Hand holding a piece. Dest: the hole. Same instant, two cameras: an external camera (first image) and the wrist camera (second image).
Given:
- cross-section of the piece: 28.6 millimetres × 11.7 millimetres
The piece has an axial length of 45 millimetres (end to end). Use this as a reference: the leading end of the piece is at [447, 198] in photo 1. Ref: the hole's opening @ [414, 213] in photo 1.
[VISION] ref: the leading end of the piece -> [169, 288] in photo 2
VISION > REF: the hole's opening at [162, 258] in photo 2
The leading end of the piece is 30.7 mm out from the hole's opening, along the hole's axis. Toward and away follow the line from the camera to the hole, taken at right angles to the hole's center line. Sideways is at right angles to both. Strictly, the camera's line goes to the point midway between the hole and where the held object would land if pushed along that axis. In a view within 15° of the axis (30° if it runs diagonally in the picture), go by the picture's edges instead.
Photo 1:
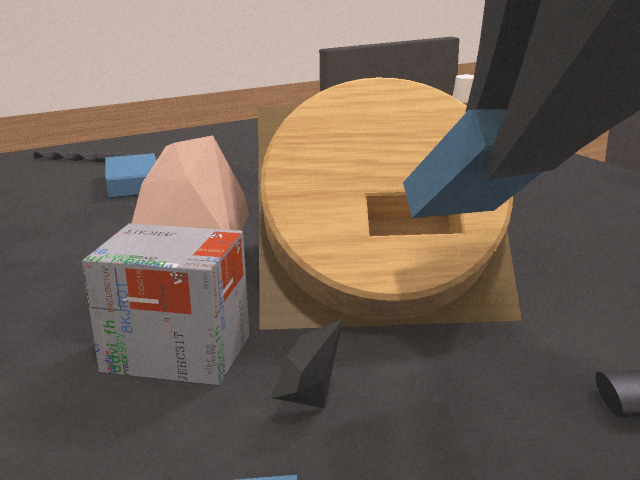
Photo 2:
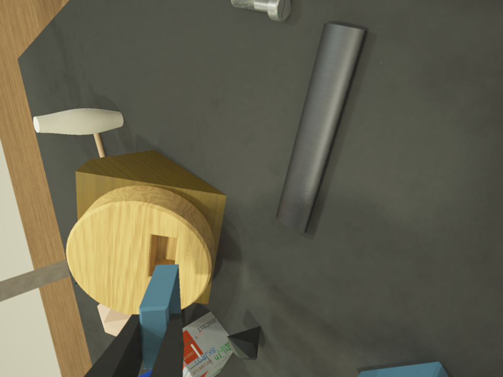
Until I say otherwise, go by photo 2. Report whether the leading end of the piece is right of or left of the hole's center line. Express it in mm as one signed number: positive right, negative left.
+9.0
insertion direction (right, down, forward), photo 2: [-0.01, -0.44, 0.90]
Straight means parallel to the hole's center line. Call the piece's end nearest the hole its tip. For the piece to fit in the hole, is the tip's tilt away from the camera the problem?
Yes
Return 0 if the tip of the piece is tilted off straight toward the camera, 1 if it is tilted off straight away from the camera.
1
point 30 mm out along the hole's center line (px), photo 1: [426, 171]
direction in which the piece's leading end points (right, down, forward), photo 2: [-0.11, -0.19, 0.98]
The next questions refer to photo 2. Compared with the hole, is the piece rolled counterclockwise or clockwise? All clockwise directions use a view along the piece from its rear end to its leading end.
counterclockwise
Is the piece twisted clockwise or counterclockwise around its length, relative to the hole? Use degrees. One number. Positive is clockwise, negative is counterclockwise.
-10
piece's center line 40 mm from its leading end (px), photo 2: [157, 332]
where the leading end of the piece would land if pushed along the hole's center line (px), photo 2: [179, 254]
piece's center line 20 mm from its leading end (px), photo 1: [478, 169]
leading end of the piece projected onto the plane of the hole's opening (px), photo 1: [432, 239]
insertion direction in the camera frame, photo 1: [-0.01, 0.41, 0.91]
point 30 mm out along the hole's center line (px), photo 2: [150, 292]
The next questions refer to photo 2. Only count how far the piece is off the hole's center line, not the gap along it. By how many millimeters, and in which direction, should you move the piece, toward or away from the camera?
6.9 mm away from the camera
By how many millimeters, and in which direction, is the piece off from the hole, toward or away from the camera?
6.9 mm toward the camera
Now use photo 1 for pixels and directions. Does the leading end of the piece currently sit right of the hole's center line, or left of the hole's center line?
right
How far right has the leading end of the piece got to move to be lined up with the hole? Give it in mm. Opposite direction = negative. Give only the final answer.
-8.7
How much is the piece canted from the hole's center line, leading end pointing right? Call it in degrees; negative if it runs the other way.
-16
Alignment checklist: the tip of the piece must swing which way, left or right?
right
